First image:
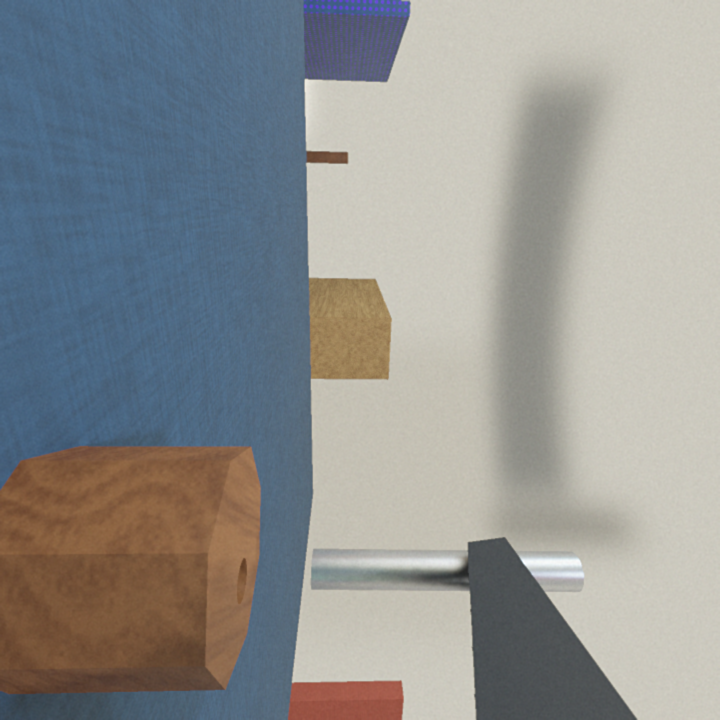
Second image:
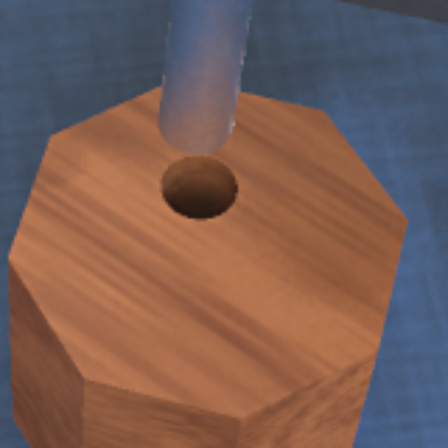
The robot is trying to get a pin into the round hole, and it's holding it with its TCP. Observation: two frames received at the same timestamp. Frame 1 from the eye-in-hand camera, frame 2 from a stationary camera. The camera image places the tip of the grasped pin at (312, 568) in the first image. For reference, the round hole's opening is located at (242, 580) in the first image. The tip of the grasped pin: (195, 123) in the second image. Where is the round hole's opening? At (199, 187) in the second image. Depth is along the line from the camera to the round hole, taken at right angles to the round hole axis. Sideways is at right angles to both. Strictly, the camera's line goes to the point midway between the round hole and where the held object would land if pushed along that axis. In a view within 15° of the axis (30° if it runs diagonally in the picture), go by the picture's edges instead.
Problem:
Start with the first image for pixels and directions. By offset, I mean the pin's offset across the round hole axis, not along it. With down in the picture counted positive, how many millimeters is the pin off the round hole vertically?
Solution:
-2.8 mm
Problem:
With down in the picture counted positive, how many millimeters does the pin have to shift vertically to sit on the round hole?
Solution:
2.8 mm
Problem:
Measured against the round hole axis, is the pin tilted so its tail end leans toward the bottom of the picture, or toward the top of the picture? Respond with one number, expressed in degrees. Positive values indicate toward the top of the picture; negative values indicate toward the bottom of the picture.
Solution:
-1.0
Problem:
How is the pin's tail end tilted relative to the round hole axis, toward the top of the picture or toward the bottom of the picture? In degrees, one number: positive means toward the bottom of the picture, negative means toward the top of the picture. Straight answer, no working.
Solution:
1.0
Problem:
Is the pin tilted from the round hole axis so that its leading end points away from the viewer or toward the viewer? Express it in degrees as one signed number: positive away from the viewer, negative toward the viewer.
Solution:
0.6
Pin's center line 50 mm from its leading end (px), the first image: (487, 570)
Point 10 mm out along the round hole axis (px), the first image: (278, 580)
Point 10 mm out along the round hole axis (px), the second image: (203, 149)
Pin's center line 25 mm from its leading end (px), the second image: (210, 13)
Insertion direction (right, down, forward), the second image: [0.02, 0.56, 0.83]
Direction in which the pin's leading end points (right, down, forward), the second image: [0.00, 0.56, 0.83]
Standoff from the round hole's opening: 19.5 mm
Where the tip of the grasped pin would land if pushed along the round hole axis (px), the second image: (187, 199)
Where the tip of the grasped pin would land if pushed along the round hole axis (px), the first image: (243, 569)
